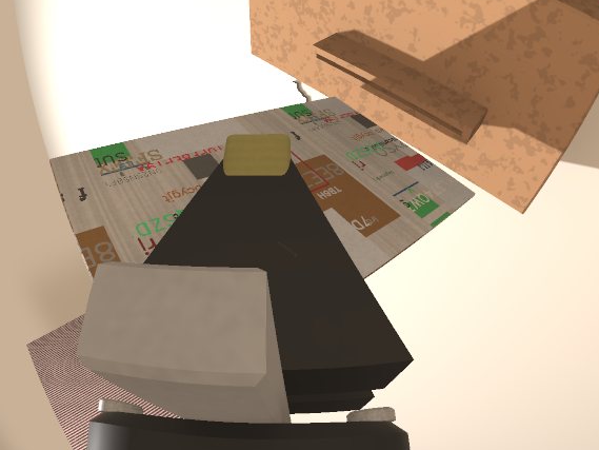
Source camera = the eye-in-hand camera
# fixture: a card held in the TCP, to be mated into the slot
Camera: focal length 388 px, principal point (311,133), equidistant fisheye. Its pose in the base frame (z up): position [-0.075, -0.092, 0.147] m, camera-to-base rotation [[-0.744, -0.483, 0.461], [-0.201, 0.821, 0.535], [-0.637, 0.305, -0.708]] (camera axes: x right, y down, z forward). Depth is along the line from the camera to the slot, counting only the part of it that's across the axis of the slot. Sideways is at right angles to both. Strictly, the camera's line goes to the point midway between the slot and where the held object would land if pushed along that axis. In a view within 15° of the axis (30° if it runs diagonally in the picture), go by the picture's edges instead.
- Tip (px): (399,141)
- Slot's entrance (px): (383,90)
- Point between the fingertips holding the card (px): (261,178)
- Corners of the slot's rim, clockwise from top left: (317,54), (460,130), (459,135), (317,58)
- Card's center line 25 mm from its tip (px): (340,163)
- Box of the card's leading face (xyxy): [337, 98, 471, 192]
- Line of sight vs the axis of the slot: 43.1°
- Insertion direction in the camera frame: [0.67, -0.48, 0.57]
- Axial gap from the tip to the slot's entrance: 9.2 mm
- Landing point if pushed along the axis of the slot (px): (414,125)
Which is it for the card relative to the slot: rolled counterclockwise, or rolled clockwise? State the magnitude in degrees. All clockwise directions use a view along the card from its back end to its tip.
1.5° counterclockwise
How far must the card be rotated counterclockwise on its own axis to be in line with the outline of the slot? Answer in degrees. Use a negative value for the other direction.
-1.5
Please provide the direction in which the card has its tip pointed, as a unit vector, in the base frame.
[-0.14, 0.04, -0.99]
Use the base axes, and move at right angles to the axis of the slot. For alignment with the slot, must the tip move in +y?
No
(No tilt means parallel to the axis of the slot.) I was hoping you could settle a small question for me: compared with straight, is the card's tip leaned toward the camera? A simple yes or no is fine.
No
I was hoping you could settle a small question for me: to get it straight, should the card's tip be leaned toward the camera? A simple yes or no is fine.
Yes
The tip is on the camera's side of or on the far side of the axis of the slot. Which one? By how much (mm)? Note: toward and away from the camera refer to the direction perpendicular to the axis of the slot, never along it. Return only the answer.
0.4 mm to the camera's side
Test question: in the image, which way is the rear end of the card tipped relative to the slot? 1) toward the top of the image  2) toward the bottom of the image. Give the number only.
1
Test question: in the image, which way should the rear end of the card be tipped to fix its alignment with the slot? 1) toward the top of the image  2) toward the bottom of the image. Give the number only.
2
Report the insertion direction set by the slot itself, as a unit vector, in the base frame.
[0.00, -0.23, -0.97]
